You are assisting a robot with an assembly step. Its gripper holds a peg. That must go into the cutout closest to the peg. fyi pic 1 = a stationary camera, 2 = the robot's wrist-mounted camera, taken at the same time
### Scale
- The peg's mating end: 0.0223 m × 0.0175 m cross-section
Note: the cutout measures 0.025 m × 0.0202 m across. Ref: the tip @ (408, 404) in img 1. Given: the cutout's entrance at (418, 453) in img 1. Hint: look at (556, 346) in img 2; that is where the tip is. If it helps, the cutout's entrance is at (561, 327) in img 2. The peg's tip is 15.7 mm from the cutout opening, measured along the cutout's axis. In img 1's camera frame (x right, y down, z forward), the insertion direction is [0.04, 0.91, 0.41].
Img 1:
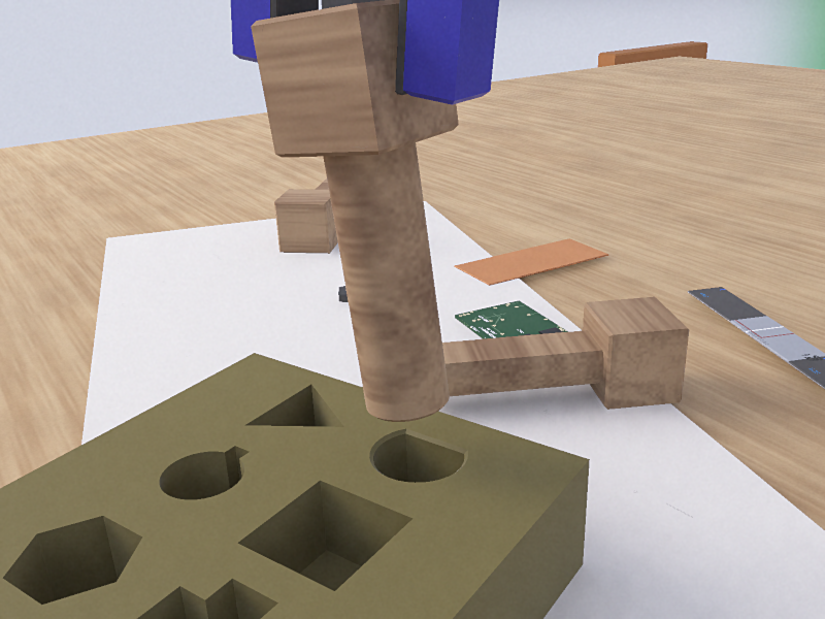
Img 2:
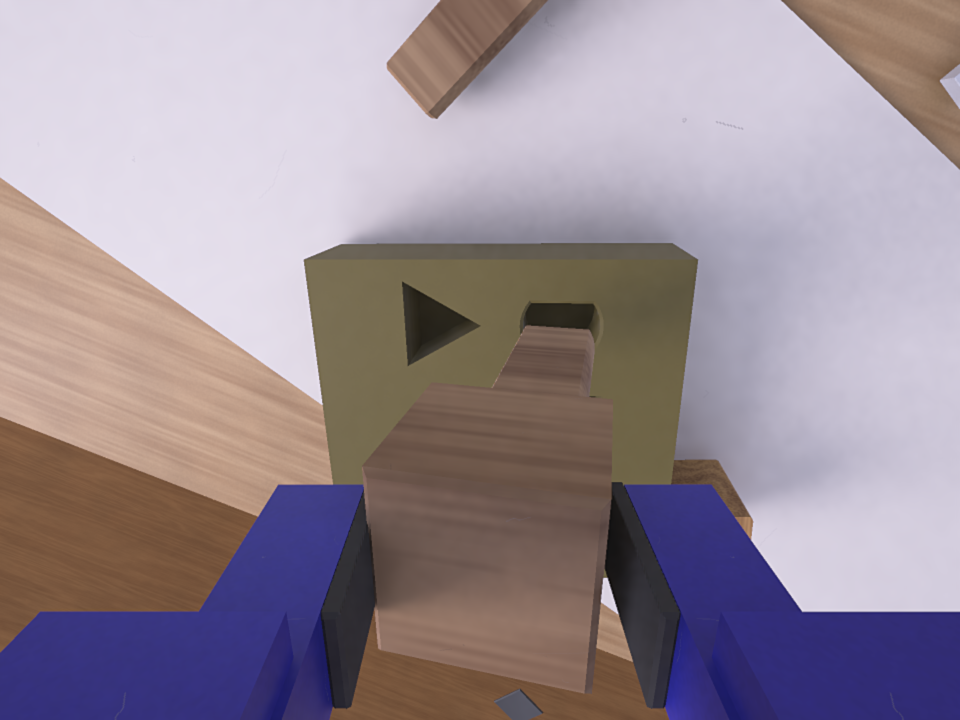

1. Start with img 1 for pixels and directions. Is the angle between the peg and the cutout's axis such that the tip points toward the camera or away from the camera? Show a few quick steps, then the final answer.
Tip at (408, 404)
50 mm back along its center line: (380, 220)
If it were straight, that would be at (401, 223)
The difference has a component of 4.5 px away from the camera
At about 1.22 px/mm, that's 4.5 / 1.22 = 3.7 mm
Its rear end leans asin(3.7 / 50) = 4° that way, so its tip points toward the camera
Answer: toward

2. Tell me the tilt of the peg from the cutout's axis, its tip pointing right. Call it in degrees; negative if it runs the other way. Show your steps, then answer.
Tip at (408, 404)
50 mm back along its center line: (380, 220)
If it were straight, that would be at (401, 223)
The difference has a component of 20.8 px left
At about 4.11 px/mm, that's 20.8 / 4.11 = 5.1 mm
Its rear end leans asin(5.1 / 50) = 6° that way, so its tip points right
Answer: 6

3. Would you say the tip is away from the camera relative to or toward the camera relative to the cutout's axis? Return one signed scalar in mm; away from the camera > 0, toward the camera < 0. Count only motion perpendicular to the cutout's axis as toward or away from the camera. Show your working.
Img 1: tip at (408, 404), cutout at (418, 453)
Img 2: tip at (556, 346), cutout at (561, 327)
Let g be the gap along the axis, d the offset away from img 1's camera, and s the offset to the right in img 1
s ≈ -2.3 mm
In img 1 it looks 13.0 mm out along the axis: 0.84 g + 0.55 d = 13.0
In img 2 it looks 5.7 mm out along the axis: 0.29 g - 0.84 d - 0.45 s = 5.7
Solving: g = 15.6 mm, d = -0.2 mm
Answer: -0.2
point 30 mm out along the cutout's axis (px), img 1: (415, 355)
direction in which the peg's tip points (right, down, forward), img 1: [0.14, 0.93, 0.33]
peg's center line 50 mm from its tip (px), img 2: (532, 421)
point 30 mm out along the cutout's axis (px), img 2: (564, 358)
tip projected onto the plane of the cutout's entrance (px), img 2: (555, 331)
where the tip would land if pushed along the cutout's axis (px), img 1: (410, 454)
